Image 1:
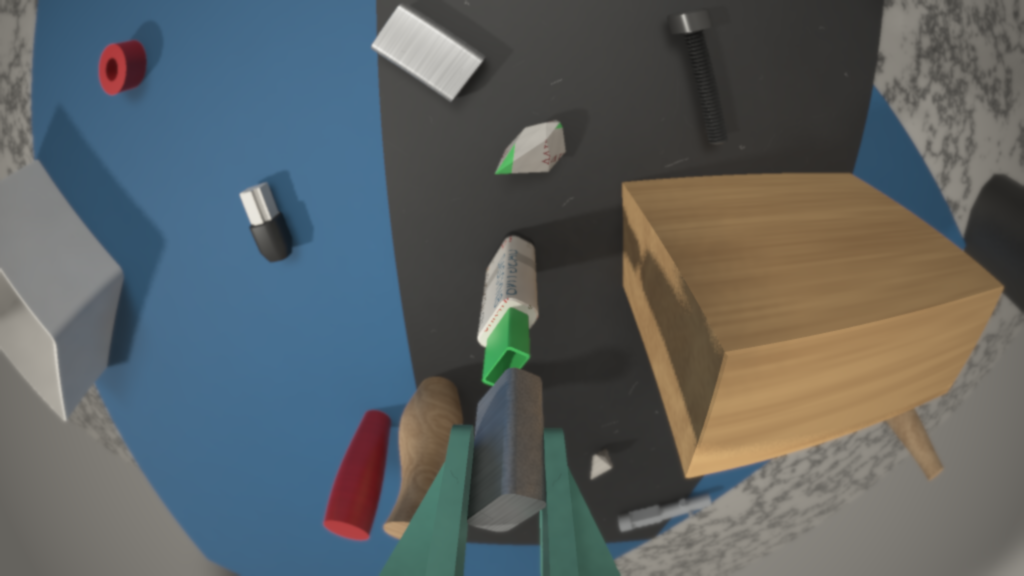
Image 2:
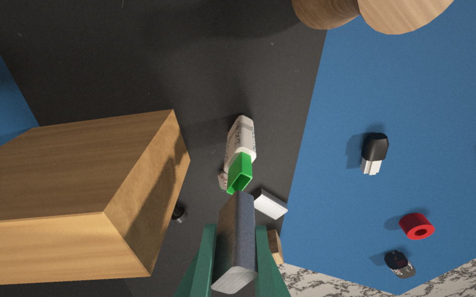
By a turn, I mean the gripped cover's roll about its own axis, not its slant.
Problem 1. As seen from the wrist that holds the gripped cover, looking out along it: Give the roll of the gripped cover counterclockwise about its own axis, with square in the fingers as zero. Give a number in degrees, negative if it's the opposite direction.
-28
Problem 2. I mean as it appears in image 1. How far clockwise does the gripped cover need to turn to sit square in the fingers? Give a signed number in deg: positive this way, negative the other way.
-28
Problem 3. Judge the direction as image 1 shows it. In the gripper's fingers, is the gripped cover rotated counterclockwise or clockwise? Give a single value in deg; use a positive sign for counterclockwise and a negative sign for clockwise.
-28
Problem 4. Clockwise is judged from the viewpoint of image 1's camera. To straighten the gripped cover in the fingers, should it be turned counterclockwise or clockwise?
counterclockwise
